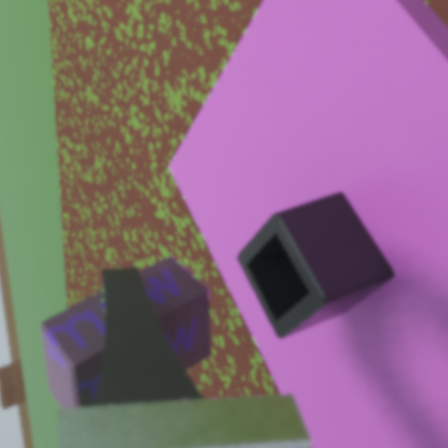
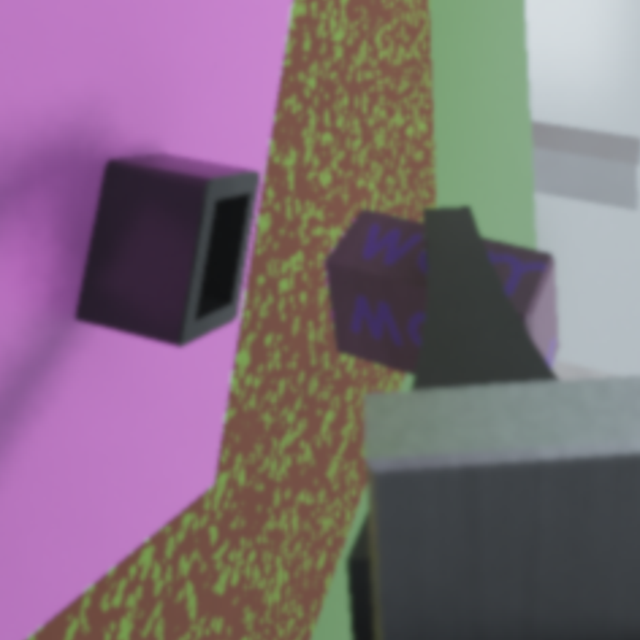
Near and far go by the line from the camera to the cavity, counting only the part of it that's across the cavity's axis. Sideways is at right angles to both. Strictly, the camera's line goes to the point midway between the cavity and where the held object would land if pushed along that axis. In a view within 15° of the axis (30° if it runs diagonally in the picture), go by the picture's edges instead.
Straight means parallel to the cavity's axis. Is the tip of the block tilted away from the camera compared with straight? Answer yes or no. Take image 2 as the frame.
yes
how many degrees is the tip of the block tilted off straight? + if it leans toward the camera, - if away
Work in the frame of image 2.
-8°
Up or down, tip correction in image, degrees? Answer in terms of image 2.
Down 2°
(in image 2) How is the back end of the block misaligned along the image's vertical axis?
Tilted down
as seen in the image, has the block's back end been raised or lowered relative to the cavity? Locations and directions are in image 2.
it's been lowered.
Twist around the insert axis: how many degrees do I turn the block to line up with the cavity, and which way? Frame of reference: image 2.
32°, clockwise
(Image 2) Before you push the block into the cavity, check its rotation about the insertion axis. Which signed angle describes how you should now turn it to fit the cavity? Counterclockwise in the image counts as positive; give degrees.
-32°
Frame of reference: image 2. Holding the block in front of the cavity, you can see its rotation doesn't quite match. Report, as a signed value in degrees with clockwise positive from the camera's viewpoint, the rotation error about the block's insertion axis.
-32 degrees
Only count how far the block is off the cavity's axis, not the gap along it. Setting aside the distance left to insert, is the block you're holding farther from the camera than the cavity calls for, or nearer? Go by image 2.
Farther
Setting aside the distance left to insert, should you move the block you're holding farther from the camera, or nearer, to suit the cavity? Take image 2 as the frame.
Nearer
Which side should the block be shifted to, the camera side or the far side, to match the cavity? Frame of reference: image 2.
The camera side, 0.9 mm.
